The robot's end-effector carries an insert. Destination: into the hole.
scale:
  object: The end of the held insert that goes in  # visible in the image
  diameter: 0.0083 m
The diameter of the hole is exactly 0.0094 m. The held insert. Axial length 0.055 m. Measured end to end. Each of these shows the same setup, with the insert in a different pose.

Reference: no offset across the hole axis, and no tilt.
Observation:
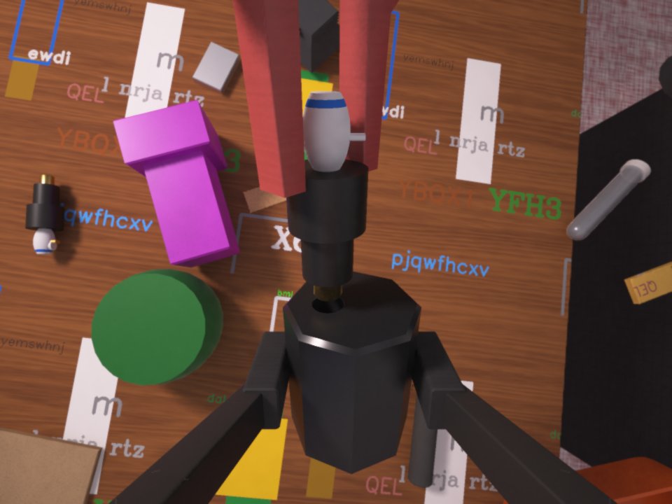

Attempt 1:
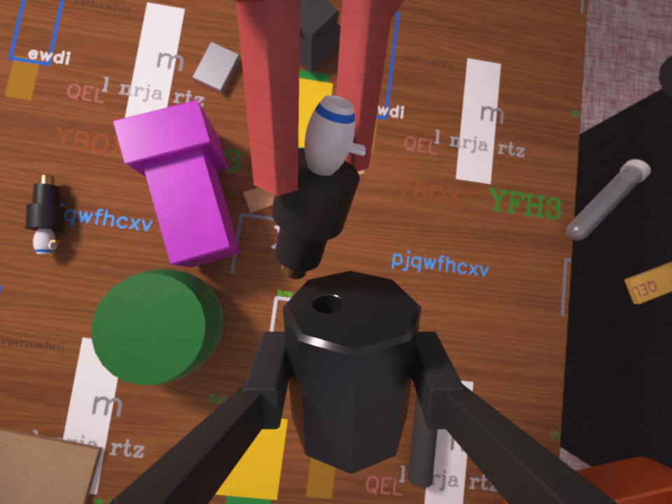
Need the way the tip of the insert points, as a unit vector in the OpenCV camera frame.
[-0.26, 0.73, 0.63]

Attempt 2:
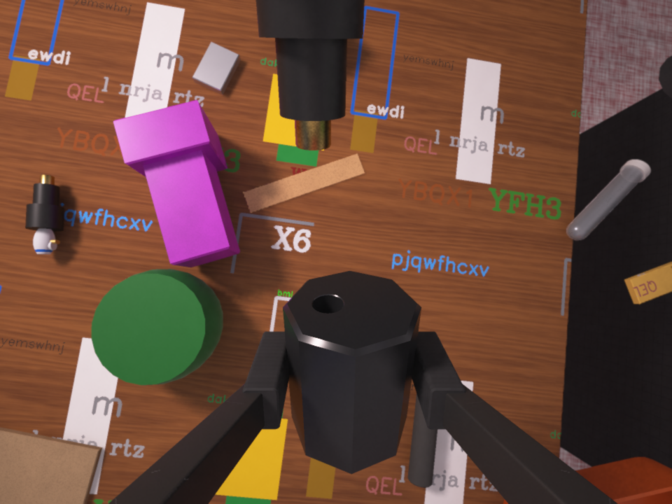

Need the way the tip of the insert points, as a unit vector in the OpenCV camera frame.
[-0.01, 0.86, 0.52]

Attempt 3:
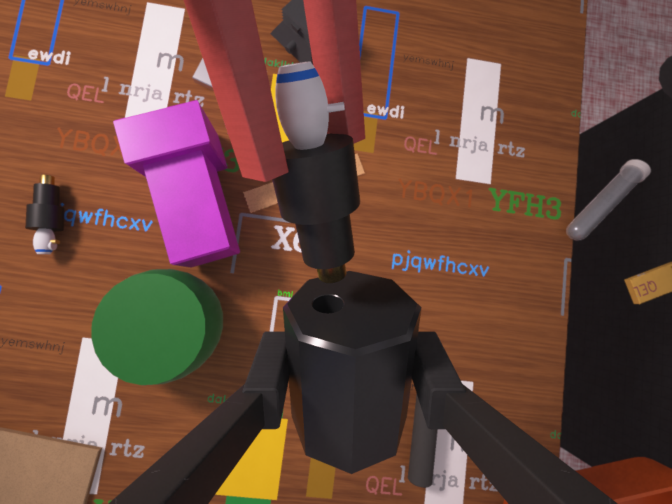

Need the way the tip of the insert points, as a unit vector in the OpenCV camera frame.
[0.14, 0.85, 0.50]

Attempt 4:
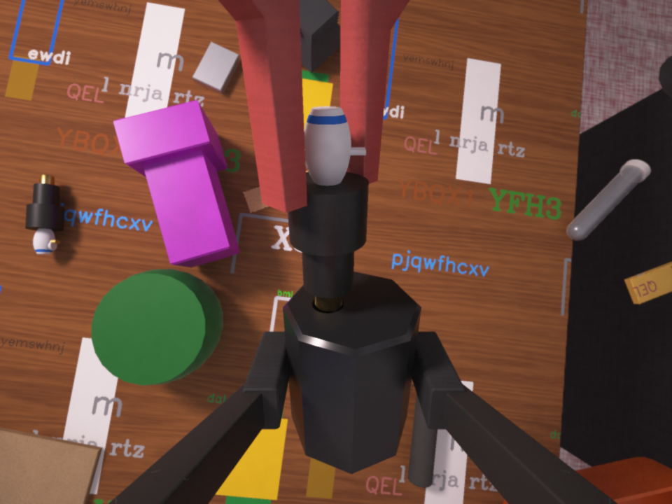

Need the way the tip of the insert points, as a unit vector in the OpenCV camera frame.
[0.00, 0.89, 0.46]

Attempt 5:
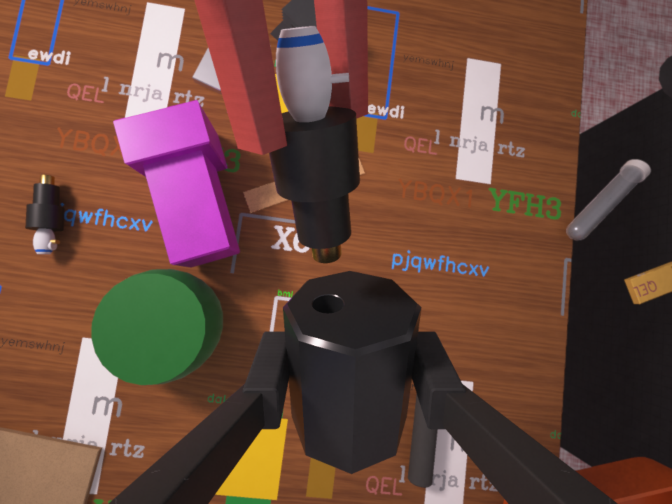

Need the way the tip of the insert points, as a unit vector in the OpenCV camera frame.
[0.09, 0.83, 0.55]

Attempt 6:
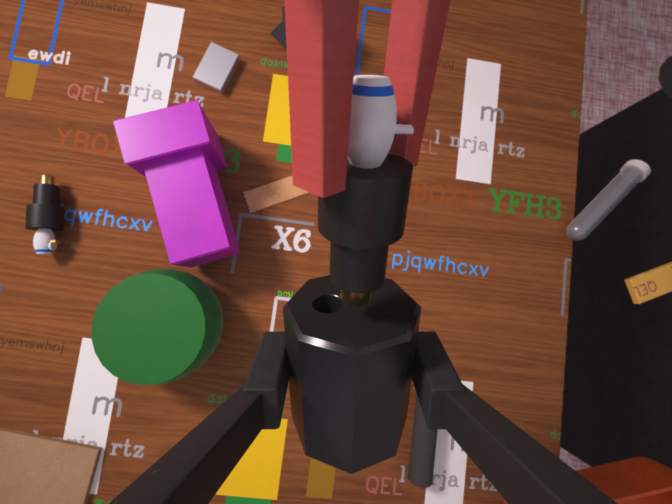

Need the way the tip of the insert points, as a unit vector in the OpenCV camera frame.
[-0.03, 0.85, 0.52]

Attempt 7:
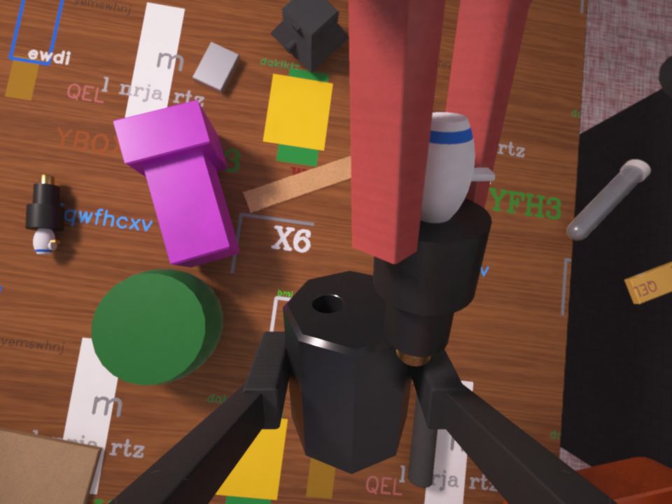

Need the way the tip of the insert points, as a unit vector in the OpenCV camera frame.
[0.02, 0.84, 0.54]
